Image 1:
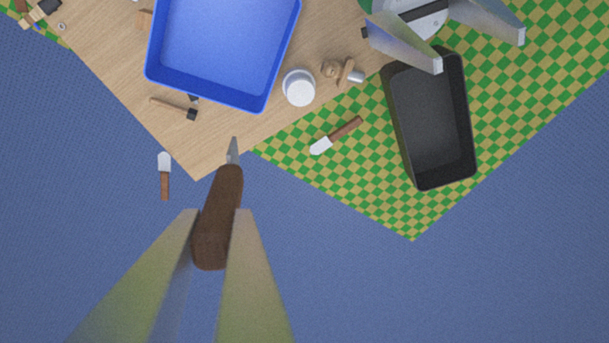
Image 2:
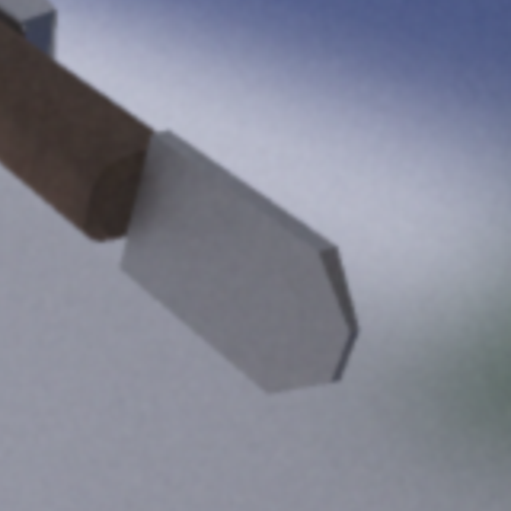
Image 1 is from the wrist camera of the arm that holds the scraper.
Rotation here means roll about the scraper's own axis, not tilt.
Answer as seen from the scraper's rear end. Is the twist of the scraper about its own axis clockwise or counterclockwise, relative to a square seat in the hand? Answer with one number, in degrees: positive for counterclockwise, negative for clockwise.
5
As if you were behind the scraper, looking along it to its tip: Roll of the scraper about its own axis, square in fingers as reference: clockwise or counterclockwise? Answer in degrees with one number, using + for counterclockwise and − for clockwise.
5
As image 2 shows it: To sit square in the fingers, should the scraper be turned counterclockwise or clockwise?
counterclockwise
